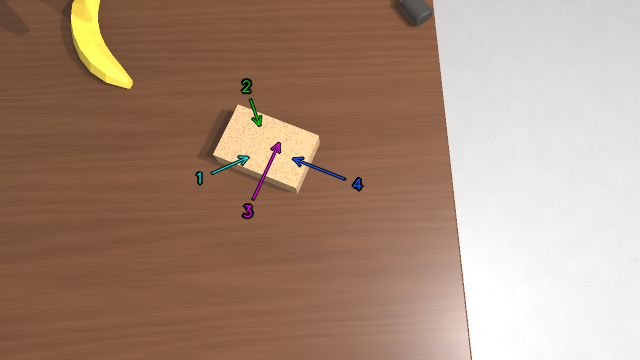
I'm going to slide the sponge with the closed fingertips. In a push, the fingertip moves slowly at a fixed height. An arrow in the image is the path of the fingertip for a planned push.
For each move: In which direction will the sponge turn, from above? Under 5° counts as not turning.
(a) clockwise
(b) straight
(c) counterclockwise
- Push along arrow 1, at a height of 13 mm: a
